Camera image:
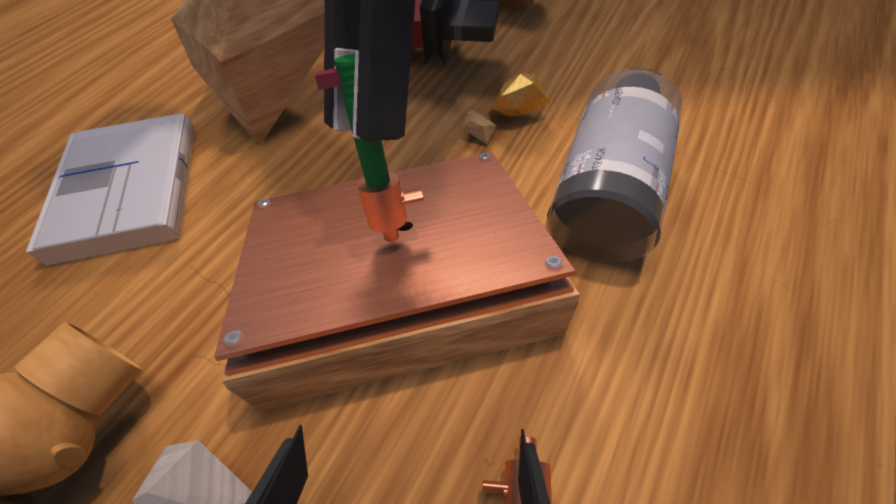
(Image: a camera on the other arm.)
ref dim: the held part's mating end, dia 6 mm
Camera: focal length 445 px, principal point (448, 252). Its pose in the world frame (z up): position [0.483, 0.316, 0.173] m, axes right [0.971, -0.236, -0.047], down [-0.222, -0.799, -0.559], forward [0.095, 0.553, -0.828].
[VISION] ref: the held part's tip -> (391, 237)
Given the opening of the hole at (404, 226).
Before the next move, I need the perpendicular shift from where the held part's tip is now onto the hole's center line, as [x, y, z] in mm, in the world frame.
[6.2, 10.2, -3.3]
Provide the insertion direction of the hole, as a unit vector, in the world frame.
[0.00, -0.31, -0.95]
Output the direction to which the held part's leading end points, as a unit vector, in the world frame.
[0.00, -0.31, -0.95]
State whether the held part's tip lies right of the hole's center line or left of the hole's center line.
left
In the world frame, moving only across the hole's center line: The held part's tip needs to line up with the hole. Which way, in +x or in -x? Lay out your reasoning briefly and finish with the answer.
Move right ≈ 6.2 mm, along [1.00, 0.00, 0.00]
Move away from the camera ≈ 10.7 mm, along [0.00, 0.95, -0.31]
x: 6.2 × 1.0 + 10.7 × 0.0 = 6.2 mm
So: +x
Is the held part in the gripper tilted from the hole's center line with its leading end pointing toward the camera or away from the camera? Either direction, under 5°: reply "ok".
ok
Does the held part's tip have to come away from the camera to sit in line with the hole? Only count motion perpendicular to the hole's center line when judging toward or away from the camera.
yes
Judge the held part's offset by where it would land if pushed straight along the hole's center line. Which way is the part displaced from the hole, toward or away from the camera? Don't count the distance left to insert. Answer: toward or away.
toward
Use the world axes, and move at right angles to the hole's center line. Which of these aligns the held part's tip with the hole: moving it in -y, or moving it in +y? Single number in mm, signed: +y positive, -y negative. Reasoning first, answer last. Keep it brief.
Move right ≈ 6.2 mm, along [1.00, 0.00, 0.00]
Move away from the camera ≈ 10.7 mm, along [0.00, 0.95, -0.31]
y: 6.2 × 0.0 + 10.7 × 0.95 = 10.2 mm
So: 10.2
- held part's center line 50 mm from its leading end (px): (361, 113)
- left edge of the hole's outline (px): (396, 228)
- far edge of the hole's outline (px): (403, 221)
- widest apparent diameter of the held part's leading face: 15 px
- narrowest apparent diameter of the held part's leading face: 9 px
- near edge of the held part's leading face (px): (392, 241)
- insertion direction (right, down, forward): [0.12, 0.78, 0.62]
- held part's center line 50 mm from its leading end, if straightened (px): (361, 113)
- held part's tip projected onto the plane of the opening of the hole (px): (393, 244)
